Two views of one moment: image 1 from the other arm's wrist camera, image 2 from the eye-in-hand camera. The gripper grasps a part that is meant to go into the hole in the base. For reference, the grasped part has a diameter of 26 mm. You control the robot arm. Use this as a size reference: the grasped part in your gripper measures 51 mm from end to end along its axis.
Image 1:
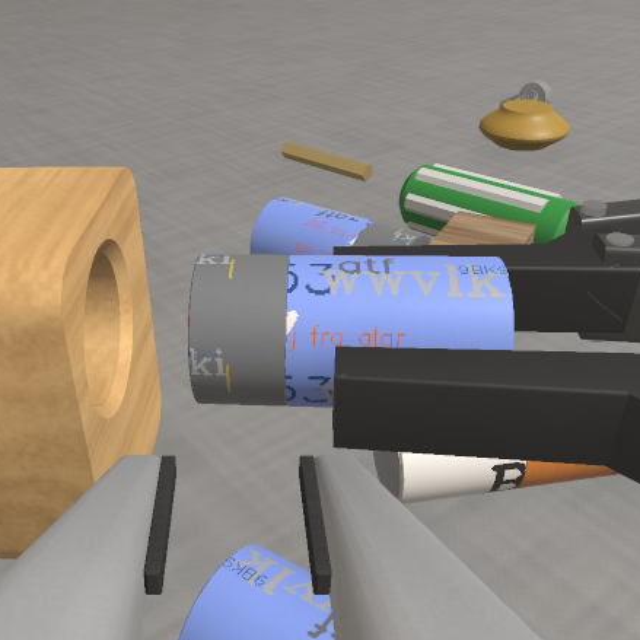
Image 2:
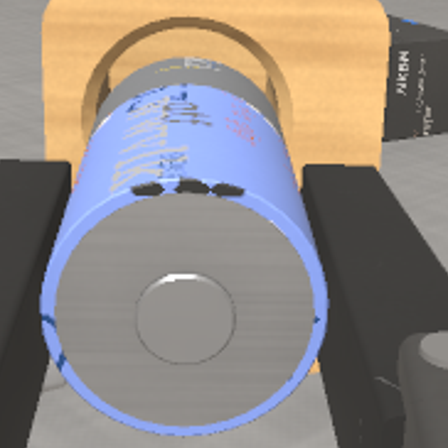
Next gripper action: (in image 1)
It's lined up and straight, so push it straight in.
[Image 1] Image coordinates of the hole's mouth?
[111, 329]
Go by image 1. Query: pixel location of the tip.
[199, 329]
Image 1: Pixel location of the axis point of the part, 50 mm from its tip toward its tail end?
[494, 334]
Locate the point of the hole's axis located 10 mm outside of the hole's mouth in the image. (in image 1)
[166, 330]
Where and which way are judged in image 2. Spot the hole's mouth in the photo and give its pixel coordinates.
[187, 122]
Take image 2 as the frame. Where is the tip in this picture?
[187, 151]
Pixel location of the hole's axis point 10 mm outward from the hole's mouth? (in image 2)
[187, 141]
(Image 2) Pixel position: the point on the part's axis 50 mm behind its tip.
[185, 315]
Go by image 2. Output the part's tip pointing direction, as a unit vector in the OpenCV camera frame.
[-0.04, -0.35, 0.94]
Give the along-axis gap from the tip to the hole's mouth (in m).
0.0158 m
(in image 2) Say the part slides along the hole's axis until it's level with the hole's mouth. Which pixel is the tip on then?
[187, 119]
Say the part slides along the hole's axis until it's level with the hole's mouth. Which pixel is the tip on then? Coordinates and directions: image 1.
[110, 327]
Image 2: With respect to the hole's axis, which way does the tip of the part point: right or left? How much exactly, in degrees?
0°
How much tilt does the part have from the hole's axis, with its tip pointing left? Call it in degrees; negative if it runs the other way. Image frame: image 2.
0
